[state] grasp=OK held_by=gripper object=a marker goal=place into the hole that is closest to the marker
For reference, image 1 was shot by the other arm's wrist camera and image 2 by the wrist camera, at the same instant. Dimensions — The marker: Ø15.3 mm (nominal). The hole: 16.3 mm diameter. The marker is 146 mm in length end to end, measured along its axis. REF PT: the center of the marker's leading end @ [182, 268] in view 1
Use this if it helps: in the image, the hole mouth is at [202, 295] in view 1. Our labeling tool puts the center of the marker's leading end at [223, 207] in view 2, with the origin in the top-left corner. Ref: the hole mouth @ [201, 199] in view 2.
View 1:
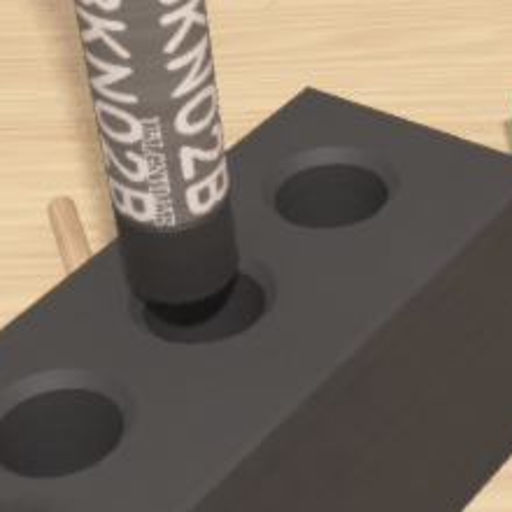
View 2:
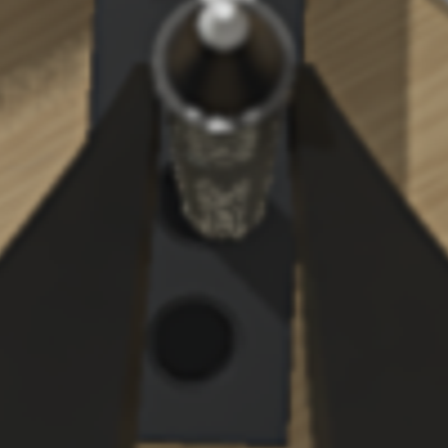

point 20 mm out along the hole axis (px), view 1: [183, 172]
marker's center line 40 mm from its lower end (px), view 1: [144, 27]
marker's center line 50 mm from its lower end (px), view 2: [223, 168]
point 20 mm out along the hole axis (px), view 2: [207, 193]
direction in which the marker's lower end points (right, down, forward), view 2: [0.00, 0.24, 0.97]
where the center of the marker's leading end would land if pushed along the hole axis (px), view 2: [223, 208]
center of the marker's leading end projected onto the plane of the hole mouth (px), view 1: [184, 279]
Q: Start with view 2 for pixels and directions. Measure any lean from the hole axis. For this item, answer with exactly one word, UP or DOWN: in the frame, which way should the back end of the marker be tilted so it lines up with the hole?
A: DOWN
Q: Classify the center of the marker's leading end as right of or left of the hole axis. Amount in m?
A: right, 0.0043 m
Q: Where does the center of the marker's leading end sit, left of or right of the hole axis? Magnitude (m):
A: right, 0.0043 m
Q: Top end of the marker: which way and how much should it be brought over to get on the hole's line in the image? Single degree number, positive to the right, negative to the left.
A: 4.1°
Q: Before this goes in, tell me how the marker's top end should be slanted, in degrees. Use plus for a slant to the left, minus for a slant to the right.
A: -4.1°
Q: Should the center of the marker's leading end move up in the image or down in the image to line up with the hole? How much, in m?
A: up, 0.0016 m
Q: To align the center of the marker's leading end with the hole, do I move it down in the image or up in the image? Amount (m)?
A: up, 0.0016 m
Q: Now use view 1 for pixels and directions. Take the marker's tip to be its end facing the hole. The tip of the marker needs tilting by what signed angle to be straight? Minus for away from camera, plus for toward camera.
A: +5.9°
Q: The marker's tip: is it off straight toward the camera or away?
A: Away, by 5.9°.
